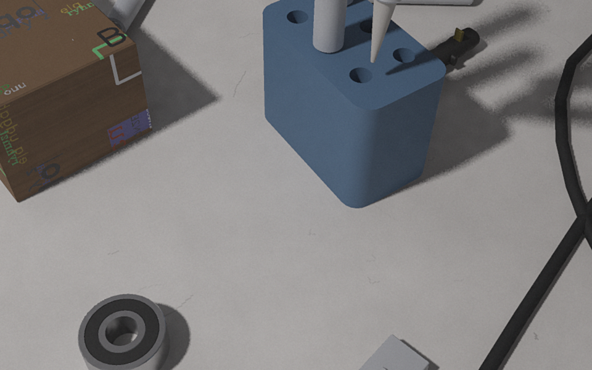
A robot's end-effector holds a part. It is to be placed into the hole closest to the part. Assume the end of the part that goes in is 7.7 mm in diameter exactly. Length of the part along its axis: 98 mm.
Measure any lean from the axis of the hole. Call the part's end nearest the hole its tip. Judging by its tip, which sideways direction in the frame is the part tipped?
Left
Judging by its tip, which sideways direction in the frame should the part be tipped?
Right
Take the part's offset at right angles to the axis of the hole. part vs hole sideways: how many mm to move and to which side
3.5 mm, left
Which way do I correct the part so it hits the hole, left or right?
left
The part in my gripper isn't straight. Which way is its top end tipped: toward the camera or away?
Away from the camera.
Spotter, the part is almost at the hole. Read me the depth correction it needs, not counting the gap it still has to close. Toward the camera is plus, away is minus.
-2.1 mm
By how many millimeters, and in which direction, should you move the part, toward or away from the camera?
2.1 mm away from the camera
